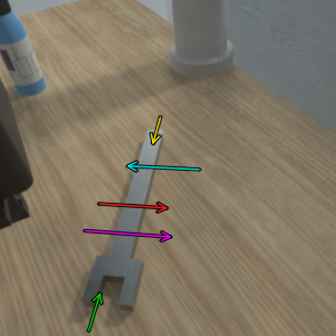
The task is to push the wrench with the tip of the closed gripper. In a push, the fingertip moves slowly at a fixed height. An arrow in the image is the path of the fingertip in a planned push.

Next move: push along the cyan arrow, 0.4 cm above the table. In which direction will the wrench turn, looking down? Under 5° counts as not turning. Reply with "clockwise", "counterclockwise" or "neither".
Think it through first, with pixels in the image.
The push goes from [199, 169] to [127, 165].
In the image, it goes mostly left.
The center of mass is at [134, 210].
The push's line passes above the center of mass.
Pushing left, above the center of mass, turns it counterclockwise.
Answer: counterclockwise
